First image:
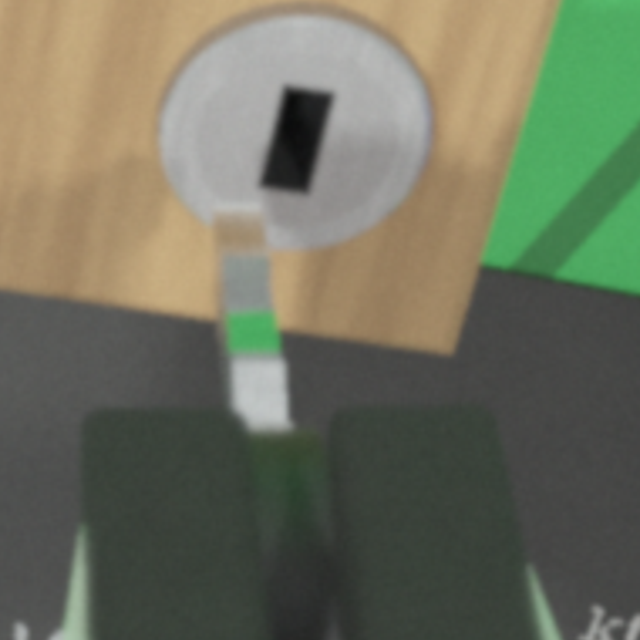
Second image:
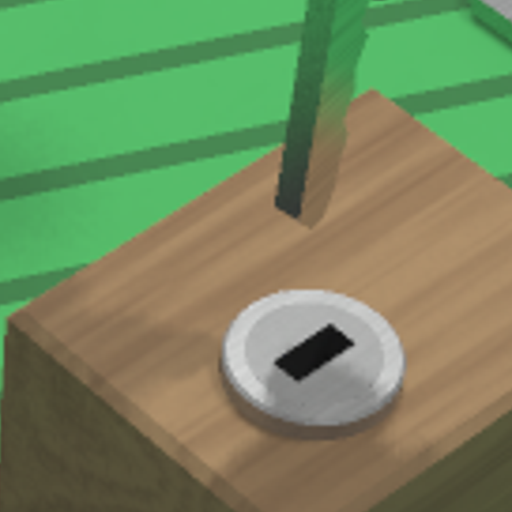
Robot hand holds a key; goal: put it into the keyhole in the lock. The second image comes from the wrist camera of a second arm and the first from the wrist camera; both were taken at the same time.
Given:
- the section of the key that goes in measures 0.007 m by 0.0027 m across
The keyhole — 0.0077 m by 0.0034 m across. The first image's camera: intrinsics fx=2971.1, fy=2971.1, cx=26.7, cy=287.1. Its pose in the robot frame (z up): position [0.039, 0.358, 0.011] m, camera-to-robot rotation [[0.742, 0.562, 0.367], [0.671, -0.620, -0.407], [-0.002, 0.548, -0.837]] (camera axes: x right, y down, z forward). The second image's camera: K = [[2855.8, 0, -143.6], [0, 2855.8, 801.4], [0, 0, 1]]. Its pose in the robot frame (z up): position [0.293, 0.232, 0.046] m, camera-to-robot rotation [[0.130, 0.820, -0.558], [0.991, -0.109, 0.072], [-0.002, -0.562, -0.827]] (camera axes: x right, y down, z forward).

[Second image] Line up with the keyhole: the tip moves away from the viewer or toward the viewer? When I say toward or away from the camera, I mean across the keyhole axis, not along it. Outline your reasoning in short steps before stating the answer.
The second image: tip at [304, 216], keyhole at [314, 353]
The first image: tip at [235, 218], keyhole at [296, 140]
Let g be the gap along the axis, d the offset away from the second image's camera, and s the offset to the right in the second image
s ≈ -3.1 mm
In the second image it looks 11.9 mm out along the axis: 0.69 g + 0.72 d + 0.01 s = 11.9
In the first image it looks 4.1 mm out along the axis: 0.51 g - 0.82 d - 0.26 s = 4.1
Solving: g = 13.0 mm, d = 4.1 mm
Answer: Toward
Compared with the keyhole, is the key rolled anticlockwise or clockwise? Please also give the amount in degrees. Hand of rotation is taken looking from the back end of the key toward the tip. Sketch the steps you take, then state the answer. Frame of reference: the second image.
Across its tip, its midline runs from [292, 209] to [317, 223]
Matched to the keyhole, that would run from [294, 208] to [315, 224]
So it's rolled about 10° anticlockwise
Answer: 10° anticlockwise
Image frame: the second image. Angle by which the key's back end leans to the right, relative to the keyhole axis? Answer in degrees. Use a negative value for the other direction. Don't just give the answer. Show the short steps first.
Tip at [304, 216]
20 mm back along its center line: [334, 44]
If it were straight, that would be at [334, 44]
The difference has a component of 0.0 px to the left
At about 11.87 px/mm, that's 0.0 / 11.87 = 0.0 mm
Its back end leans asin(0.0 / 20) = 0° that way
Answer: 0
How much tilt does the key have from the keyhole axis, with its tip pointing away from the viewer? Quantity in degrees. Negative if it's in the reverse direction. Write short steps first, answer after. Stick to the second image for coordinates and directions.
Tip at [304, 216]
20 mm back along its center line: [334, 44]
If it were straight, that would be at [334, 44]
The difference has a component of 0.0 px toward the viewer
At about 7.94 px/mm, that's 0.0 / 7.94 = 0.0 mm
Its back end leans asin(0.0 / 20) = 0° that way
Answer: 0
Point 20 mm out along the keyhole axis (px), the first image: [322, 315]
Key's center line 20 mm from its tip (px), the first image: [257, 415]
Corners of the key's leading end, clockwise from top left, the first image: [213, 203], [259, 203], [258, 233], [212, 233]
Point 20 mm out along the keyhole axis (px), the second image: [344, 195]
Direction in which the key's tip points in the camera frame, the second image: [0.00, 0.56, 0.83]
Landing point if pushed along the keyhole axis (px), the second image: [287, 316]
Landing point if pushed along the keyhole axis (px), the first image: [224, 110]
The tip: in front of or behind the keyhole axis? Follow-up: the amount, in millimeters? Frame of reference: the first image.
2.9 mm in front
